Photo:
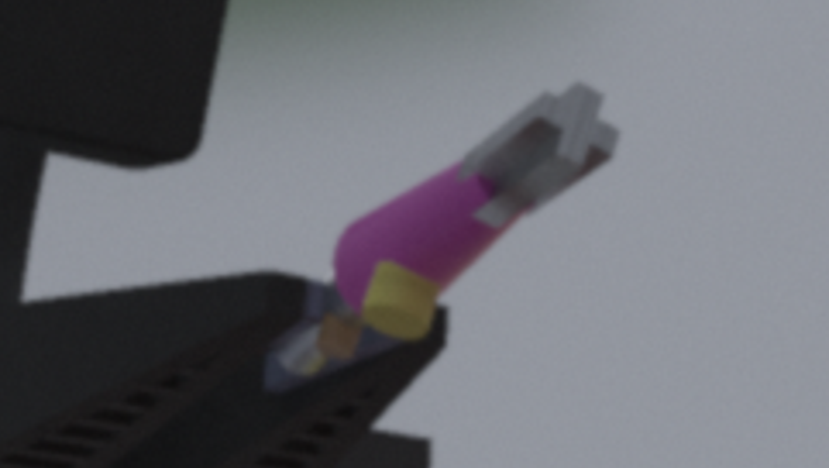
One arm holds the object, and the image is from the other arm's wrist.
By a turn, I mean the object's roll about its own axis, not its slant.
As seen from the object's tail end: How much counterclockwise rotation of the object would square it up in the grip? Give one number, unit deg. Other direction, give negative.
-16
